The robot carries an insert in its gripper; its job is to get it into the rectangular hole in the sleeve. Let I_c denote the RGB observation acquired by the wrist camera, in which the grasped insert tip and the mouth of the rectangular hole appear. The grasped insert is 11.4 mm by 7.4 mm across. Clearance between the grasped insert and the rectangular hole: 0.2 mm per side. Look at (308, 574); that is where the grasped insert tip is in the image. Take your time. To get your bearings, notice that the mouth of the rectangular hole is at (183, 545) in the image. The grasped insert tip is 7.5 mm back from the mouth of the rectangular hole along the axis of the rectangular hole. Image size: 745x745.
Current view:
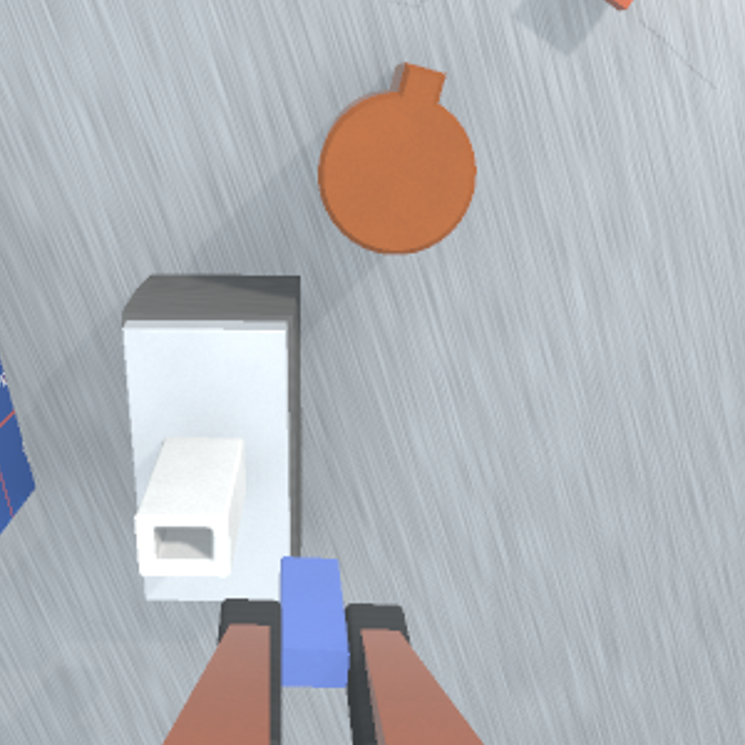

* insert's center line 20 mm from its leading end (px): (311, 626)
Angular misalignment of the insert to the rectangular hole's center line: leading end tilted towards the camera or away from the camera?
away
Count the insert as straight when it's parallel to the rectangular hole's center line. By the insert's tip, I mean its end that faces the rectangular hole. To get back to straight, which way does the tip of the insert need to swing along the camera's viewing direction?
Toward the camera
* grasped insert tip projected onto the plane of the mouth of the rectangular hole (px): (310, 554)
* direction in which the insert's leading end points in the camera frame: [-0.07, -0.35, 0.93]
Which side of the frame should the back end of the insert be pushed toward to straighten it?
Left
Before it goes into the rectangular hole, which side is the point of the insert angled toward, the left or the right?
It's angled toward the left.
